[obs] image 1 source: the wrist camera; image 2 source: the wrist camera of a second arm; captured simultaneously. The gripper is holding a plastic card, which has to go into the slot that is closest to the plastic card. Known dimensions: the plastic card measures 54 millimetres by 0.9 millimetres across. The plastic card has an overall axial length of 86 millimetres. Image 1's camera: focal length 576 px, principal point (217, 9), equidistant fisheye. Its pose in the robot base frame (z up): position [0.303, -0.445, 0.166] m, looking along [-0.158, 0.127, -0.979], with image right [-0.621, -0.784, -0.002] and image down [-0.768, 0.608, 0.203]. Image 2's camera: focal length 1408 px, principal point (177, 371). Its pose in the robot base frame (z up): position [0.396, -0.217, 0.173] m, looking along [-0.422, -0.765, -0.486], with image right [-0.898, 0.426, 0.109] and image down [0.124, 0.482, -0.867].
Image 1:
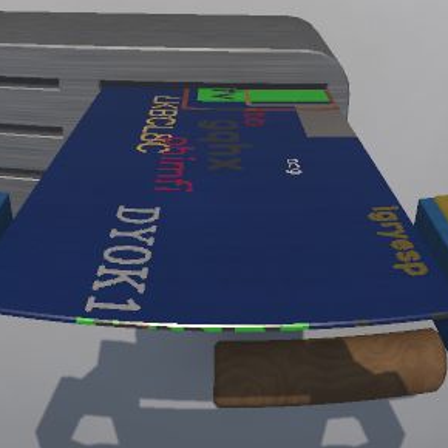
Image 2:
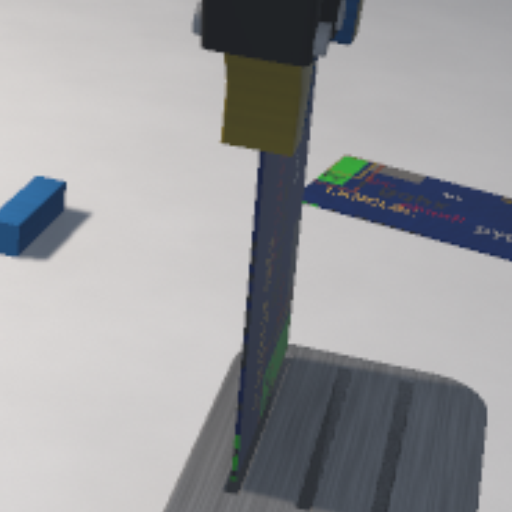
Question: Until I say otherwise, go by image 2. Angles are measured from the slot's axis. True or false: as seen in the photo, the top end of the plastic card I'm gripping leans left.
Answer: True
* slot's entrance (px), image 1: (213, 88)
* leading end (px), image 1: (215, 90)
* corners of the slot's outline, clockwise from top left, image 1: (99, 80), (327, 84), (326, 94), (99, 91)
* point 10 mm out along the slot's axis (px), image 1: (212, 103)
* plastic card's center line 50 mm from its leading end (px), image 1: (213, 180)
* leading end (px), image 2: (261, 409)
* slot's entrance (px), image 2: (260, 417)
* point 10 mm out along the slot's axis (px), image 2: (267, 372)
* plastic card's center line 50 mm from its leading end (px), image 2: (284, 166)
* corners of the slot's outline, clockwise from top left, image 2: (279, 353), (291, 355), (238, 493), (224, 490)
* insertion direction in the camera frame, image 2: [-0.11, 0.87, 0.49]
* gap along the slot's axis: 1 mm
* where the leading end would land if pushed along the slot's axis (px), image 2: (260, 416)
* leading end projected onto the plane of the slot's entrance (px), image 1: (215, 88)
